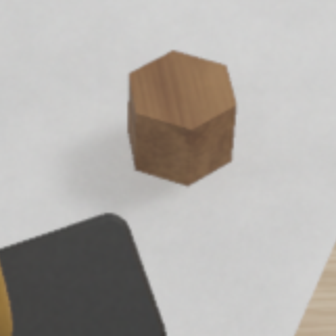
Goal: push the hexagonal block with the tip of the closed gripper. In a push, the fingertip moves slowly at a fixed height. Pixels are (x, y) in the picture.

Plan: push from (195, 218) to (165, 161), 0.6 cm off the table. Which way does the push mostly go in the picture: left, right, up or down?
up

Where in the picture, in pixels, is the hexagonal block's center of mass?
(180, 117)

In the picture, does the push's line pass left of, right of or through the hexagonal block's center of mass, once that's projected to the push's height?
Left of it

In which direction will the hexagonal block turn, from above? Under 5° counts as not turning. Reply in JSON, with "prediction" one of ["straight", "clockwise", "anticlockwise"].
{"prediction": "clockwise"}
